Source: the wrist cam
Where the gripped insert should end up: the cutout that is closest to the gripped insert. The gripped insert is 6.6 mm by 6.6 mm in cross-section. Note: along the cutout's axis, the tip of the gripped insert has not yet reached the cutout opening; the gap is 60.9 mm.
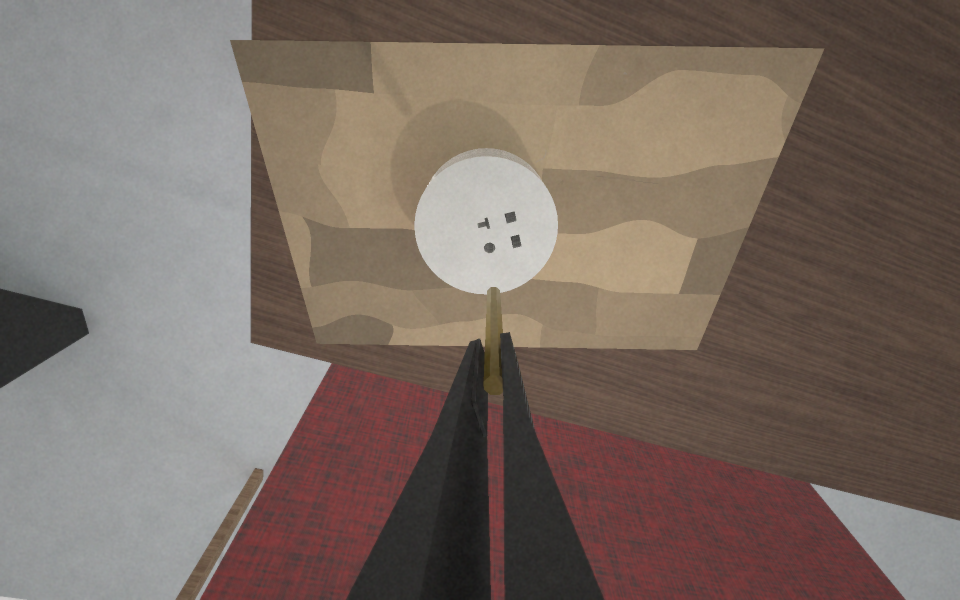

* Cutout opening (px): (489, 247)
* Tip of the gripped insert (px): (493, 293)
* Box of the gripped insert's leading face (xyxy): [487, 286, 500, 299]
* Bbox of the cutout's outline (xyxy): [483, 242, 495, 253]
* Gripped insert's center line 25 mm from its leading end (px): (493, 311)
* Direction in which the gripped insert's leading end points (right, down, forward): [0.03, -0.34, 0.94]
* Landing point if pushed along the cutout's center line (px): (491, 247)
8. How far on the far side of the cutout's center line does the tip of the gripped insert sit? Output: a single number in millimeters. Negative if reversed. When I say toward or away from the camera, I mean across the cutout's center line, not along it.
-0.5
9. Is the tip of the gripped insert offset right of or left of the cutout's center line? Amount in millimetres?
1.4 mm right
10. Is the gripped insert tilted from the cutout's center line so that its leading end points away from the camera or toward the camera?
Away
